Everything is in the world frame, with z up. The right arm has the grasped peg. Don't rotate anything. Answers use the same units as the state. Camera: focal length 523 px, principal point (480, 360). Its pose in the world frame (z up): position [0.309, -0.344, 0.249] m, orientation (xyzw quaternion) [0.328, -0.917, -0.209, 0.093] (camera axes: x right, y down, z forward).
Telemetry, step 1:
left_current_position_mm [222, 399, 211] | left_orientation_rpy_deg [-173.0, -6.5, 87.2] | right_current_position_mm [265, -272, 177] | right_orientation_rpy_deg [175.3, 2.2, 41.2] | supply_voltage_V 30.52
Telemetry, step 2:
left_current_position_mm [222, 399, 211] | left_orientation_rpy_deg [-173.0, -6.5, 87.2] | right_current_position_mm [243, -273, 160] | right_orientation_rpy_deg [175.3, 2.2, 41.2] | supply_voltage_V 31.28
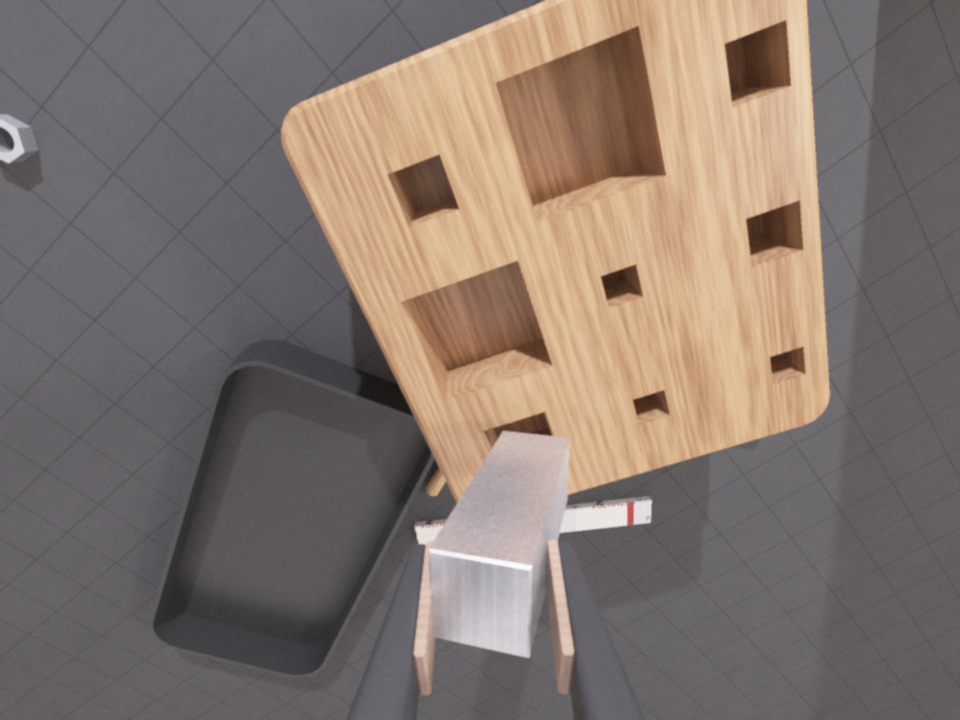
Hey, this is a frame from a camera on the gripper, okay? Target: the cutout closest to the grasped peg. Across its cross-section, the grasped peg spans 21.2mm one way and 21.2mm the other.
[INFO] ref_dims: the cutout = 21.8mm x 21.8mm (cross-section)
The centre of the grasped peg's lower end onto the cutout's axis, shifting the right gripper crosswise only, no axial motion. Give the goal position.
[242, -268, 160]
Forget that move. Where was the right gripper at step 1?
[265, -272, 177]
